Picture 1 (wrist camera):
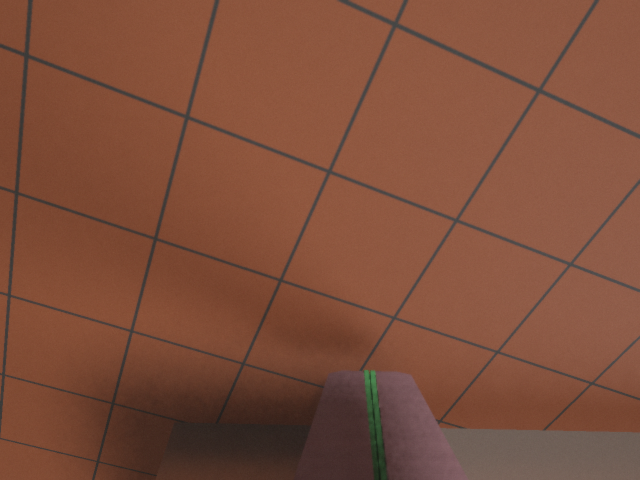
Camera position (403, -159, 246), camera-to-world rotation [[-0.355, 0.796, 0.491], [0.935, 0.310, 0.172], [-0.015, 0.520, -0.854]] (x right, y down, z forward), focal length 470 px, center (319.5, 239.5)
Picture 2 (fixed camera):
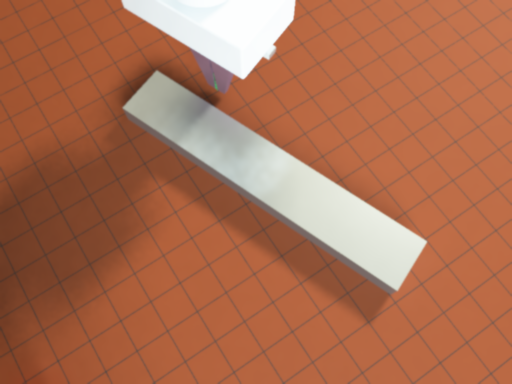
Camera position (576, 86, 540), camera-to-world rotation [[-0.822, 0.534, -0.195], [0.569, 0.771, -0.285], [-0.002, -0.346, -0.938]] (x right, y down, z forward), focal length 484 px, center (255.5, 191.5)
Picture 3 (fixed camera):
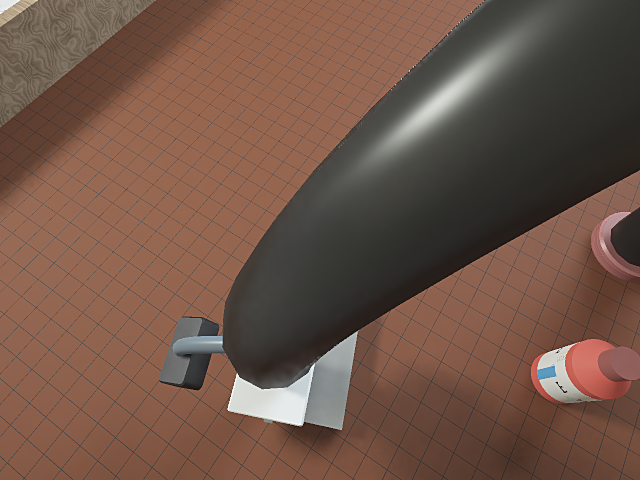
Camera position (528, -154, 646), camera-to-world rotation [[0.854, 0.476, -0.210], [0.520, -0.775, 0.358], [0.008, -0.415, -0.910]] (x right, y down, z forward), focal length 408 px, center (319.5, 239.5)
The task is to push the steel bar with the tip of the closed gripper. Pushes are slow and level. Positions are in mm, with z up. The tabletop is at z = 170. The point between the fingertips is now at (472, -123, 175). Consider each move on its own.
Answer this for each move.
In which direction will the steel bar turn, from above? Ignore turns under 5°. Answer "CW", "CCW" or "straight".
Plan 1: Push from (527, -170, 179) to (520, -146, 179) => straight
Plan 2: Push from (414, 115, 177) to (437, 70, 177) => straight
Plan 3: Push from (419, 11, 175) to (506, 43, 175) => CW
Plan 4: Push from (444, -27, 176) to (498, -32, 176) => straight
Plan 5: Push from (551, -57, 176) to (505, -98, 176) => CW
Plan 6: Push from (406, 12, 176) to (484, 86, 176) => CW
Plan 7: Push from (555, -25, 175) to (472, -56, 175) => CW
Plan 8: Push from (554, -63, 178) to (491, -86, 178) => CW
